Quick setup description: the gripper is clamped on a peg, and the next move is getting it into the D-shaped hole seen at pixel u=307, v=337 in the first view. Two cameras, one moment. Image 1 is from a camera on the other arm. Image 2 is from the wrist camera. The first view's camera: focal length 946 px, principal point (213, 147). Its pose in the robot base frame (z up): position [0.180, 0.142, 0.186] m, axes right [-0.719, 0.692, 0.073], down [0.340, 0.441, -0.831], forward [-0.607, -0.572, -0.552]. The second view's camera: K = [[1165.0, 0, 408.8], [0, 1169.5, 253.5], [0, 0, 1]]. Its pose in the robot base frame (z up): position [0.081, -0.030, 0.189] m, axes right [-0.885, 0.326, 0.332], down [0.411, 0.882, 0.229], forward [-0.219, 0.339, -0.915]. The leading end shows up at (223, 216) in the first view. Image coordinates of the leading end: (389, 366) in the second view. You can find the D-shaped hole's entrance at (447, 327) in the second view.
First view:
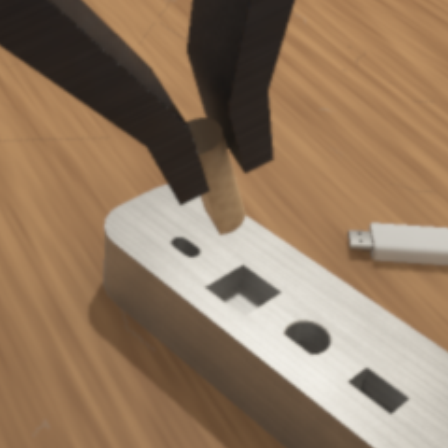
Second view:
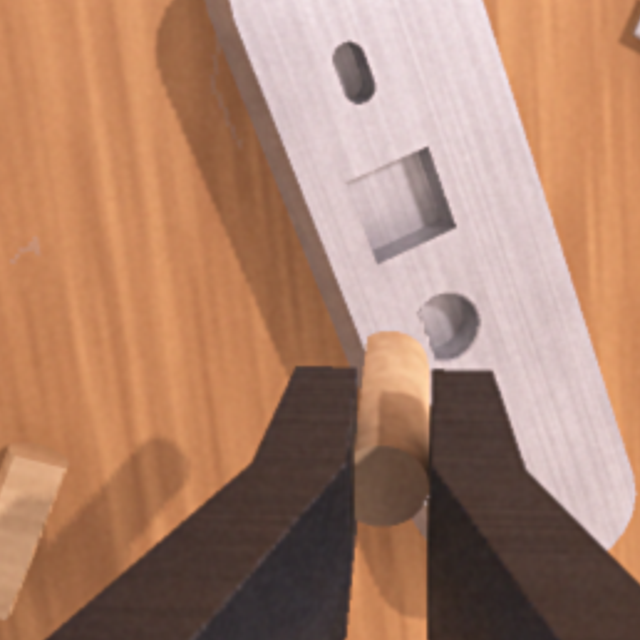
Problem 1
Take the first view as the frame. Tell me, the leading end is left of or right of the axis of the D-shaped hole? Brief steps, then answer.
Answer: Leading end at (223, 216), D-shaped hole at (307, 337)
Gap along the axis ≈ 36.5 mm
Pushed straight in, it lands at (211, 335)
Its miss has a component of 95.1 px left
Scale that way ≈ 4.13 px/mm
Offset = 95.1 / 4.13 = 23.0 mm
=> left
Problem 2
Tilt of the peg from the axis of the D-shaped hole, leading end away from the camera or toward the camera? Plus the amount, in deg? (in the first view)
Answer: away, 18°
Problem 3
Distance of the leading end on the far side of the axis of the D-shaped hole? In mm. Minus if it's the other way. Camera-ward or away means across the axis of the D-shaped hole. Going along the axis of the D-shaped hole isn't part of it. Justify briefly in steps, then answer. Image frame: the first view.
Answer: The first view: leading end at (223, 216), D-shaped hole at (307, 337)
The second view: leading end at (389, 366), D-shaped hole at (447, 327)
Let g be the gap along the axis, d the offset away from the first view's camera, and s the offset to the right in the first view
s ≈ -23.0 mm
In the first view it looks 22.1 mm out along the axis: 0.72 g + 0.69 d + 0.05 s = 22.1
In the second view it looks 8.2 mm across the axis (down is positive): -0.99 d - 0.16 s = 8.2
Solving: g = 36.7 mm, d = -4.6 mm
=> -4.6
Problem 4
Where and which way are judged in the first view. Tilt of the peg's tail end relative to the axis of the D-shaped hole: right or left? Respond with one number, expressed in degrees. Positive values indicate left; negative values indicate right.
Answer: +13
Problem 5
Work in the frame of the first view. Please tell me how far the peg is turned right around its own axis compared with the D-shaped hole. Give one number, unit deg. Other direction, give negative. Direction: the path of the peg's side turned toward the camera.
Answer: -20
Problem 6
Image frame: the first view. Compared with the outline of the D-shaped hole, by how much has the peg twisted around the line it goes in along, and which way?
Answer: Clockwise, 20°.
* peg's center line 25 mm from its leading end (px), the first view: (200, 143)
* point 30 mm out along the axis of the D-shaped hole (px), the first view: (324, 241)
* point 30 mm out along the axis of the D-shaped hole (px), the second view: (525, 390)
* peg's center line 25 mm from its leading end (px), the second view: (382, 475)
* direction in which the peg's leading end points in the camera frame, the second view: [0.01, -0.37, 0.93]
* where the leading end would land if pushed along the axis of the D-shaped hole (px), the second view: (314, 290)
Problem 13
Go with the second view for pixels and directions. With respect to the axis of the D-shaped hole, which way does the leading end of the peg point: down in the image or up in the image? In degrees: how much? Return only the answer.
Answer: up, 8°
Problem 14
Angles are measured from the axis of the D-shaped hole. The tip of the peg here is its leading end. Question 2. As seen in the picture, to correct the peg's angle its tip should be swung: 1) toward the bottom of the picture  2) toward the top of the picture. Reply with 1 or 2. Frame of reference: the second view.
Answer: 1
